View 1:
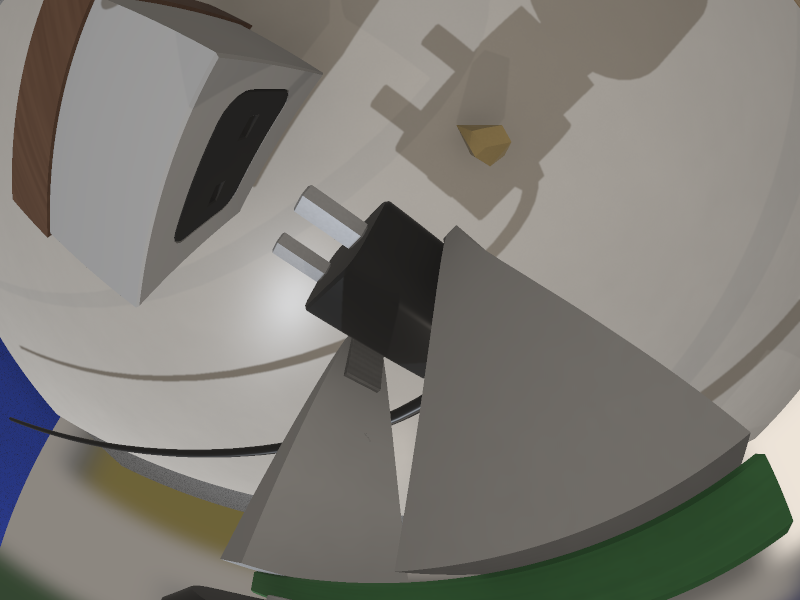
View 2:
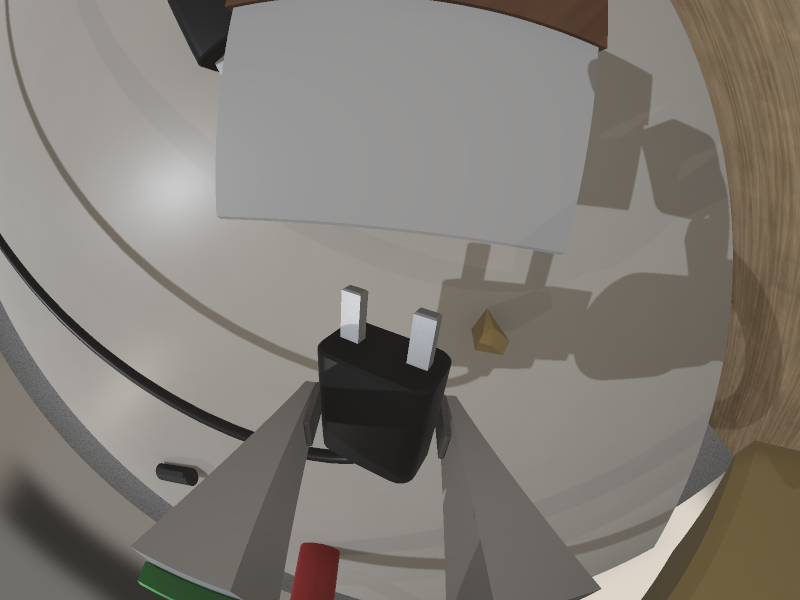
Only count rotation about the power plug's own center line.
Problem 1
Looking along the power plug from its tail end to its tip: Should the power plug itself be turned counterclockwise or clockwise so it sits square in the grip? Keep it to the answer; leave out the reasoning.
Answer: Clockwise
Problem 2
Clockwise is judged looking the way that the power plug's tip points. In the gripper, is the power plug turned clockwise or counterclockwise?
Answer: Counterclockwise
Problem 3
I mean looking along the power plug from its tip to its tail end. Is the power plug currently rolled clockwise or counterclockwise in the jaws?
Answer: Clockwise
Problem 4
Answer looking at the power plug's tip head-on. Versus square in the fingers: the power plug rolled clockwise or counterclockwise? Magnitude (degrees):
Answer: Clockwise, 25.7 degrees
